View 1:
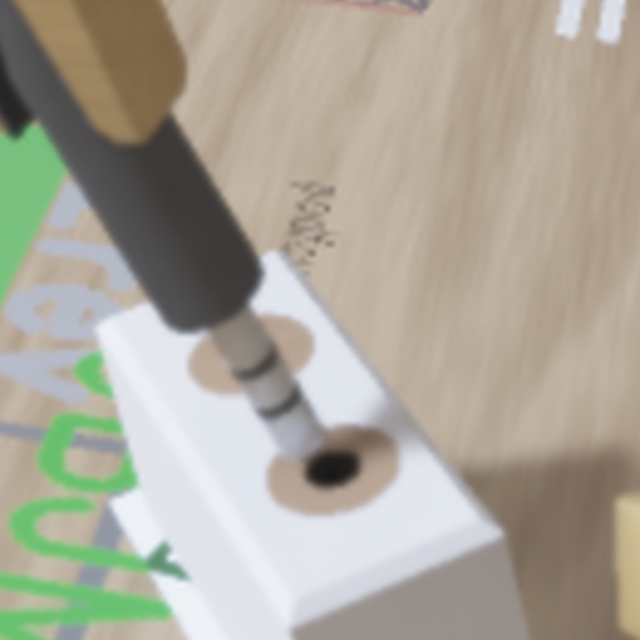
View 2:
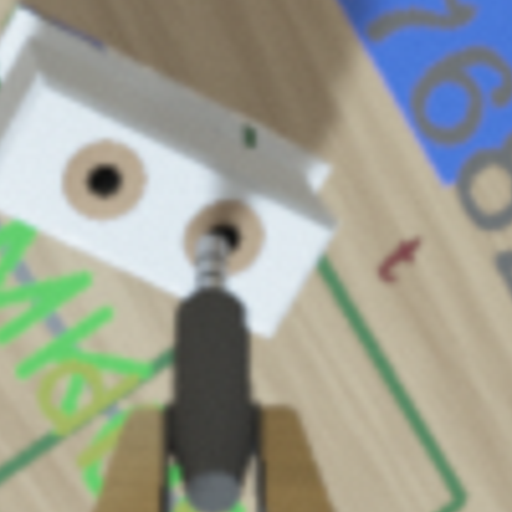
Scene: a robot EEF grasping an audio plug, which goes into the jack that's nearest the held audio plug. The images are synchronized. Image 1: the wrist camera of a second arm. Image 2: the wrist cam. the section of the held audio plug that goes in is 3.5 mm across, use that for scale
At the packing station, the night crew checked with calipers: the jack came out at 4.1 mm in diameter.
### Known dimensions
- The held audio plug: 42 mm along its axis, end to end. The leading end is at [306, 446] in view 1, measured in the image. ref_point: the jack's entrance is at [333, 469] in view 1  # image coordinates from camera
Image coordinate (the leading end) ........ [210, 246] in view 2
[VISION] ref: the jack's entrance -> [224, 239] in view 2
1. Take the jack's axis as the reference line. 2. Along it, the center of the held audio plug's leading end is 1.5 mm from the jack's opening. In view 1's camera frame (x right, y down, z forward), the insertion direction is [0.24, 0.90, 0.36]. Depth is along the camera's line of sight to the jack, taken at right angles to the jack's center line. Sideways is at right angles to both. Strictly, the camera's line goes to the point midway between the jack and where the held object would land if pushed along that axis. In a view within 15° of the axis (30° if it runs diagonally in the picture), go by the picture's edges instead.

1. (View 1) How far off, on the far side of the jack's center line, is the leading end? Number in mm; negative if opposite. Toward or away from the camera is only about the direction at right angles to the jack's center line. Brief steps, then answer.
View 1: leading end at [306, 446], jack at [333, 469]
View 2: leading end at [210, 246], jack at [224, 239]
Let g be the gap along the axis, d the offset away from view 1's camera, and s the offset to the right in view 1
s ≈ -1.3 mm
In view 1 it looks 1.9 mm out along the axis: 0.79 g + 0.61 d = 1.9
In view 2 it looks 0.0 mm out along the axis: 0.4 g - 0.86 d - 0.31 s = 0.0
Solving: g = 1.5 mm, d = 1.2 mm
Answer: 1.2

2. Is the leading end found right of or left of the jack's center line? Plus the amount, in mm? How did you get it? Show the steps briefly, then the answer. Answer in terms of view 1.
Leading end at [306, 446], jack at [333, 469]
Gap along the axis ≈ 1.5 mm
Pushed straight in, it lands at [311, 463]
Its miss has a component of 19.8 px left
Scale that way ≈ 14.95 px/mm
Offset = 19.8 / 14.95 = 1.3 mm
Answer: 1.3 mm left

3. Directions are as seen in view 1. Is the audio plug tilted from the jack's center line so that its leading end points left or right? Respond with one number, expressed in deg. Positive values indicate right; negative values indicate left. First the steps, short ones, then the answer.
Leading end at [306, 446]
20 mm back along its center line: [170, 224]
If it were straight, that would be at [242, 198]
The difference has a component of 75.8 px left
At about 15.43 px/mm, that's 75.8 / 15.43 = 4.9 mm
Its back end leans asin(4.9 / 20) = 14° that way, so its leading end points right
Answer: 14
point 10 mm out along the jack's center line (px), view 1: [302, 347]
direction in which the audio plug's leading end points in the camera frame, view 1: [0.47, 0.81, 0.35]
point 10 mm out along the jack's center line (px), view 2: [242, 273]
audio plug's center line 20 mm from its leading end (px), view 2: [211, 352]
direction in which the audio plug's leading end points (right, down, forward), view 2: [0.01, -0.47, 0.88]
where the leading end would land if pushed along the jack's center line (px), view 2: [208, 241]
